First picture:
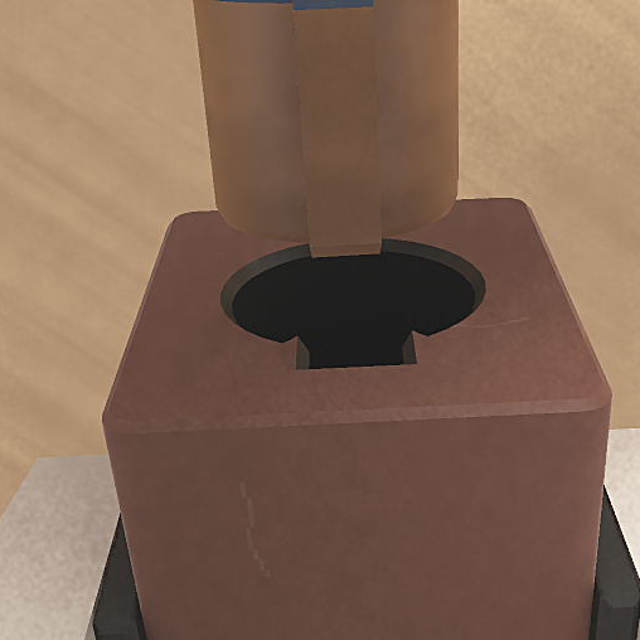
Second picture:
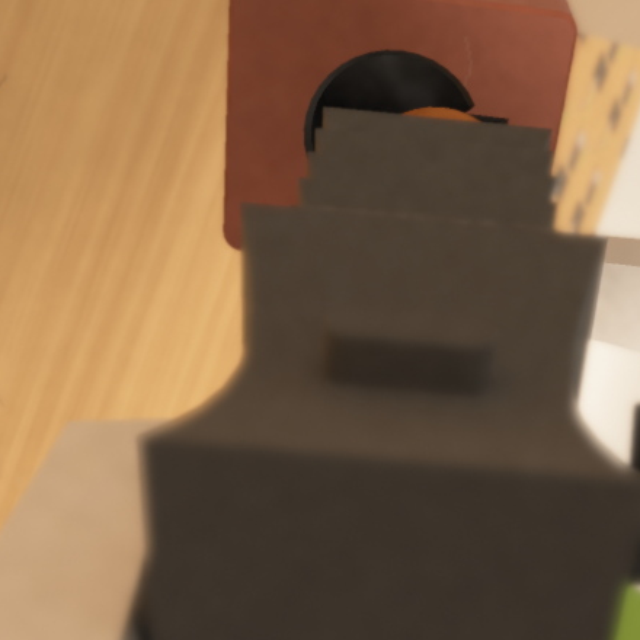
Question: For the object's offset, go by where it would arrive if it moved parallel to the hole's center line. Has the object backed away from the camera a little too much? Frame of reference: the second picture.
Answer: Yes
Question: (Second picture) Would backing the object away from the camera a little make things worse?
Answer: Yes
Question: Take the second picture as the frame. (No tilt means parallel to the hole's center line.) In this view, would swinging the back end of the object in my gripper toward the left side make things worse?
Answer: Yes
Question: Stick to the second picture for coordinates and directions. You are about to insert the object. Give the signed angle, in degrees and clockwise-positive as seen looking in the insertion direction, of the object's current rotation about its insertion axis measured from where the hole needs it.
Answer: -3°
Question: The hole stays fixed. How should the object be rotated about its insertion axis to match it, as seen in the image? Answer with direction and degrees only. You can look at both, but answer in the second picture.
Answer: clockwise 3 degrees
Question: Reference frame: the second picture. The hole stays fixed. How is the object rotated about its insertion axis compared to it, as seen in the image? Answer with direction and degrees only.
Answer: counterclockwise 3 degrees
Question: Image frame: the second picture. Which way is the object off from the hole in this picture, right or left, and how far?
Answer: Right, 3.3 mm
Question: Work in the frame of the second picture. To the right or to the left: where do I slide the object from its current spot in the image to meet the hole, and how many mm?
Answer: To the left, 3.3 mm
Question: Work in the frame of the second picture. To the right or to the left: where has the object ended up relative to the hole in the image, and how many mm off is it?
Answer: To the right, 3.3 mm
